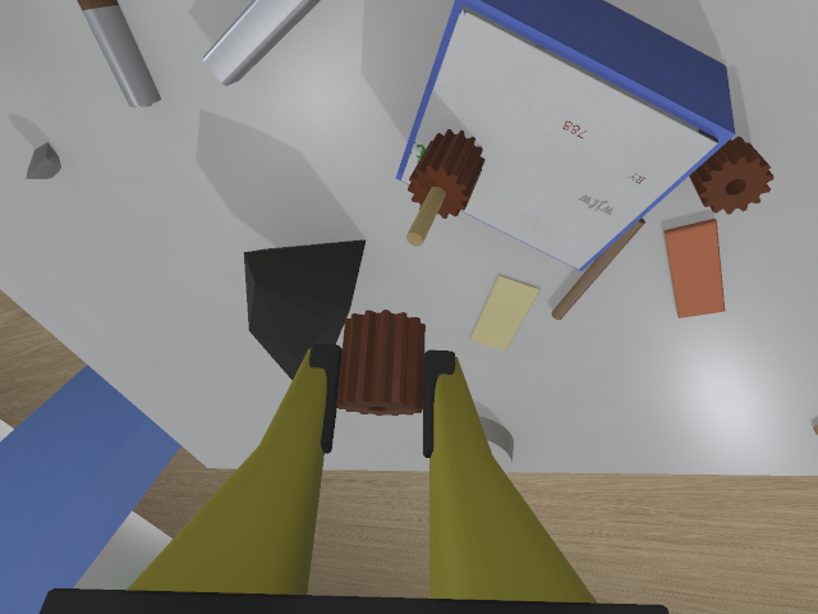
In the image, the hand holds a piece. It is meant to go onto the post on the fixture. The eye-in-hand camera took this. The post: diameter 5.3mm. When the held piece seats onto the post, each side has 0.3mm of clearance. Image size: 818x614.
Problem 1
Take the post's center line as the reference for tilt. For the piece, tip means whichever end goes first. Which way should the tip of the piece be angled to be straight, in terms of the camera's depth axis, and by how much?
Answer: Away from the camera, 7°
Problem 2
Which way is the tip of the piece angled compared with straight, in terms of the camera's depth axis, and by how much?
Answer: Toward the camera, 7°
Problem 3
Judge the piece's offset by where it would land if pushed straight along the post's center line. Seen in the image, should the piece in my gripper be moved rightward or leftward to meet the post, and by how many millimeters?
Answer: Leftward, 3.0 mm
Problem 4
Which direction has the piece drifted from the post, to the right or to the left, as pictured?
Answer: It has drifted to the right.
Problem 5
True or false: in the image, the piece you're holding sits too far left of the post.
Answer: False
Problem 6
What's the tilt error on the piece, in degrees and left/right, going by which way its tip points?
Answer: 21° left
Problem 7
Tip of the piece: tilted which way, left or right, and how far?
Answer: 21° to the left
